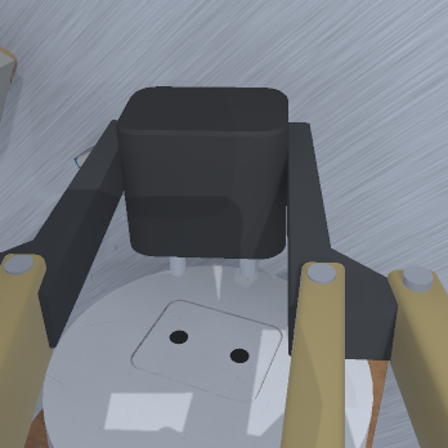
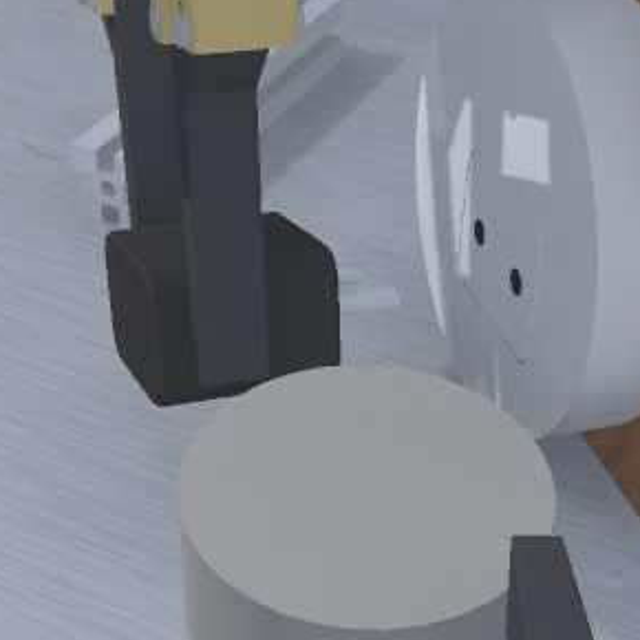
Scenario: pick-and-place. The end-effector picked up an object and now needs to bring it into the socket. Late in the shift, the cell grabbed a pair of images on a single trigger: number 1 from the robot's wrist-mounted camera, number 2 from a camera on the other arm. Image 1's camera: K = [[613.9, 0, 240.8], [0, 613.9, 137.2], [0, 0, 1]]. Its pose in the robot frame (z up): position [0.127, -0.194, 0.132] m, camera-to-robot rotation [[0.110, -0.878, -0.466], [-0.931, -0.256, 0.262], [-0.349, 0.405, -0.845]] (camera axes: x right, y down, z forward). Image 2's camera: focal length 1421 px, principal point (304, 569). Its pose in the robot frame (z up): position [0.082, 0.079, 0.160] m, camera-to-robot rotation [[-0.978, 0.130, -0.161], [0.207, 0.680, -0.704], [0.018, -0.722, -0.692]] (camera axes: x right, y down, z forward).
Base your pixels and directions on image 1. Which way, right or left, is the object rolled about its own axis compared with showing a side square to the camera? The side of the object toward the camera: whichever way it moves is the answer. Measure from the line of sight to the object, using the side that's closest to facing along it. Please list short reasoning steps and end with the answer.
Across its tip, its midline runs from (170, 272) to (255, 274)
Square to the camera, that would run from (170, 275) to (255, 270)
So it's rolled about 8° left
Answer: left

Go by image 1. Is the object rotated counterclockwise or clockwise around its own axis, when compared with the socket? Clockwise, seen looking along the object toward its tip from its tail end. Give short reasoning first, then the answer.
Across its tip, its midline runs from (170, 272) to (255, 274)
Matched to the socket, that would run from (174, 264) to (253, 282)
So it's rolled about 17° counterclockwise
Answer: counterclockwise

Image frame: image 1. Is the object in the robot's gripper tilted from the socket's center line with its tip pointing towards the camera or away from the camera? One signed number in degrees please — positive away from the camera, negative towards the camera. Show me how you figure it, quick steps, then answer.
If it were straight, the object would be seen about 51° from end-on
It's seen about 50° from end-on
Its tail end leans 51 - 50 = 1° towards the camera, so its tip points away from the camera
Answer: 1

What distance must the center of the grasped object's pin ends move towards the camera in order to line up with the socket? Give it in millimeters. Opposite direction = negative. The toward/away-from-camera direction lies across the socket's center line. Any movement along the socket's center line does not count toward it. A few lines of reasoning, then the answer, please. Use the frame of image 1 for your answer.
Image 1: tip at (213, 273), socket at (208, 346)
Image 2: tip at (378, 283), socket at (497, 256)
Let g be the gap along the axis, d the offset away from image 1's camera, and s the offset to the right in image 1
s ≈ 0.9 mm
In image 1 it looks 18.9 mm out along the axis: 0.71 g + 0.71 d = 18.9
In image 2 it looks 1.8 mm across the axis (down is positive): 0.98 d - 0.2 s = 1.8
Solving: g = 24.6 mm, d = 2.0 mm
Answer: 2.0

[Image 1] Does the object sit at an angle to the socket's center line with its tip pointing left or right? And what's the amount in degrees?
3° right

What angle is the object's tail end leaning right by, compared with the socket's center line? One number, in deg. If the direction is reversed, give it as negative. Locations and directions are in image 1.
-3
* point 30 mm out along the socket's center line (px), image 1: (209, 262)
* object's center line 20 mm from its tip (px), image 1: (210, 212)
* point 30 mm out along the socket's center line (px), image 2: (353, 278)
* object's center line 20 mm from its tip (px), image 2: (282, 296)
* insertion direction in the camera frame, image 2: [0.96, -0.19, 0.22]
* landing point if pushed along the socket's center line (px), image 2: (495, 266)
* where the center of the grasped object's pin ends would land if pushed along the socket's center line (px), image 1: (212, 341)
